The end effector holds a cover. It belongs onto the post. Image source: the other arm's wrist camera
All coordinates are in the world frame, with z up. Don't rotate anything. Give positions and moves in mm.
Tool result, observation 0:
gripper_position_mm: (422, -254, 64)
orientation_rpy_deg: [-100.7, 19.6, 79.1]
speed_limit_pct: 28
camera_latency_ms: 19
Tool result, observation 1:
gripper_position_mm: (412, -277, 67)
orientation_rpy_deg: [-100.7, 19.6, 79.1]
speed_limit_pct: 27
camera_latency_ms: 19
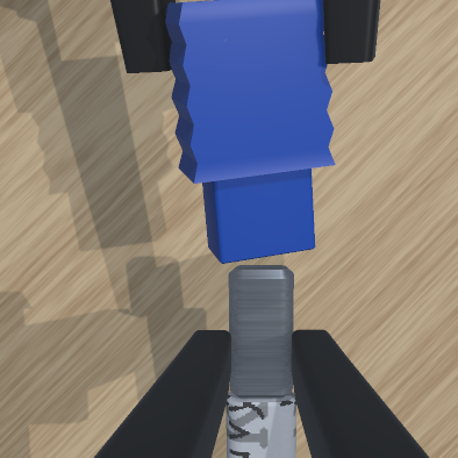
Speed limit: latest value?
27%
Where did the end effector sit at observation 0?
(422, -254, 64)
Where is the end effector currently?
(412, -277, 67)
